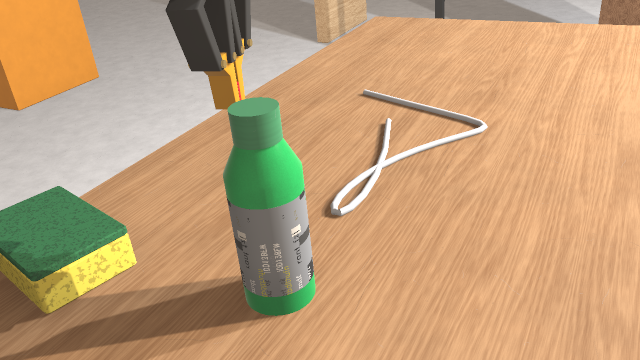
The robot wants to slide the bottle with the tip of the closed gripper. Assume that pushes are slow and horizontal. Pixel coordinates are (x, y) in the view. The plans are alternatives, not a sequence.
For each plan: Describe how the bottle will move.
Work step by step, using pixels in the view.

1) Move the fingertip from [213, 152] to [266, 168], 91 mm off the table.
Center of mass: [270, 219]
The push is 91 mm up, and the edge of the base is 23 mm past the center of mass.
Tipping takes table friction over about 0.3, and most tables have more.
Answer: It starts to tip over.

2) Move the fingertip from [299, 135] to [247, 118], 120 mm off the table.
Center of mass: [270, 219]
The push is 120 mm up, and the edge of the base is 23 mm past the center of mass.
Tipping takes table friction over about 0.2, and most tables have more.
Answer: It starts to tip over.
